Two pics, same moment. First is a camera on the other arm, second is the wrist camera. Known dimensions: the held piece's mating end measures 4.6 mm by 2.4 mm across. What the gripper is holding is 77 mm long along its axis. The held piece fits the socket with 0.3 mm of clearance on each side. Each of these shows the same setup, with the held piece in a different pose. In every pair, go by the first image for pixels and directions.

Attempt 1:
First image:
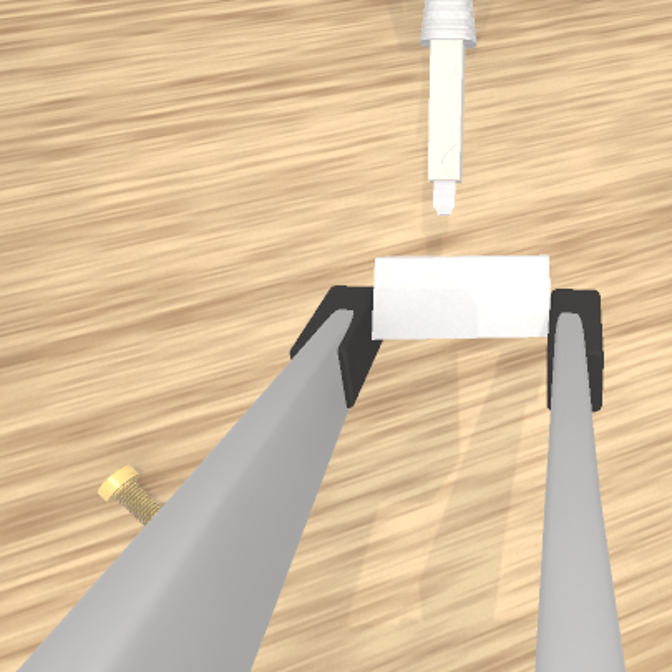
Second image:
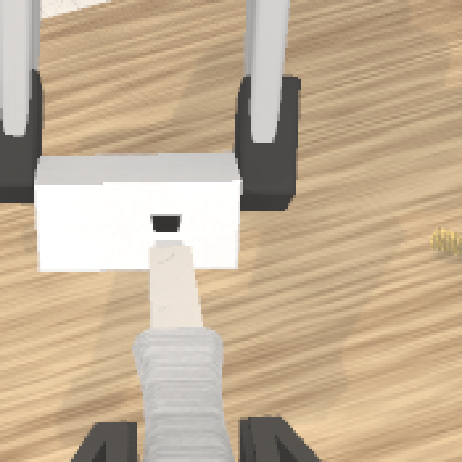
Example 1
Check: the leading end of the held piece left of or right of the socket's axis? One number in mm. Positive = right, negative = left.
0.0

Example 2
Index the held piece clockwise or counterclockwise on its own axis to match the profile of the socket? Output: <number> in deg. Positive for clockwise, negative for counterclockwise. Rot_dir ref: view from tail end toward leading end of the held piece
0
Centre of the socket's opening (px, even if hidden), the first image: (443, 257)
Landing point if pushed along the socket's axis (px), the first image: (443, 257)

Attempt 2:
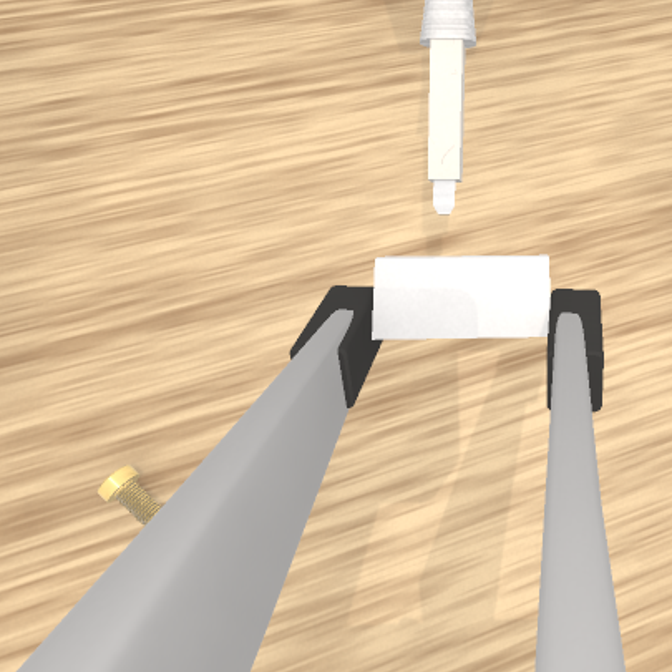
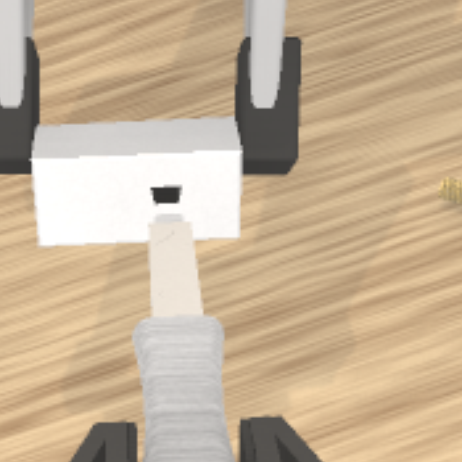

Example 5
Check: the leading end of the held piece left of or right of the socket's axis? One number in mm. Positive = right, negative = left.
0.0

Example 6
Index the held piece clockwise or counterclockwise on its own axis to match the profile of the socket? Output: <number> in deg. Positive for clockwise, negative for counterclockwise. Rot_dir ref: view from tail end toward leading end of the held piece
0
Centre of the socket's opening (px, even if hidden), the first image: (443, 257)
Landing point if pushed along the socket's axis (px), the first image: (443, 257)
